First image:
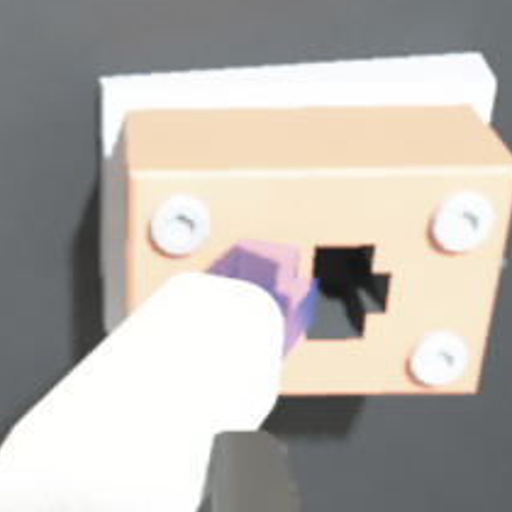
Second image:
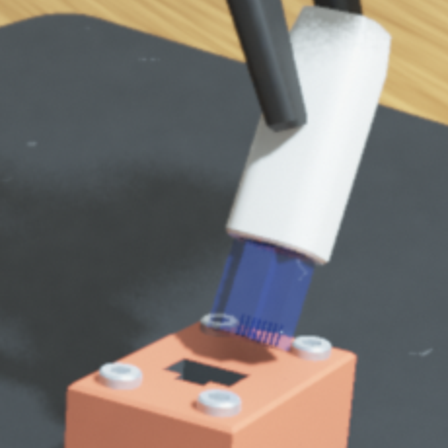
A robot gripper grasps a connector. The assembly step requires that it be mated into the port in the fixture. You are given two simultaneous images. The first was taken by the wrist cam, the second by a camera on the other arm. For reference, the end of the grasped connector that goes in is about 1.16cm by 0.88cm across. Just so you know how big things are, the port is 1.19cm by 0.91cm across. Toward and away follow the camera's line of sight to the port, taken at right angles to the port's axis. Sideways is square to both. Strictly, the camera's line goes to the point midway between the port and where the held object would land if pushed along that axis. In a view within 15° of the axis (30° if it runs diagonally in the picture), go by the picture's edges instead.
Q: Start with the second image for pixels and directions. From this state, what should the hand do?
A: Swing the connector's back end 13° to the left and 22° toward the viewer, pivoting on its tip. Shift the connector 5.8 mm to the left and 6.7 mm toward the viewer. Then guide it straight in.
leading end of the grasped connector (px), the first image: (267, 290)
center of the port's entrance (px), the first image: (339, 293)
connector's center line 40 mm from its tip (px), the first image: (112, 467)
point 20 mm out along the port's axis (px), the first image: (371, 382)
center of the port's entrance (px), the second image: (206, 372)
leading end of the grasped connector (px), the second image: (247, 340)
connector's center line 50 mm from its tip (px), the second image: (341, 37)
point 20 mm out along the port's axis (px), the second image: (216, 246)
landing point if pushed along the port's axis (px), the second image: (245, 360)
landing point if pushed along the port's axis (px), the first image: (264, 277)
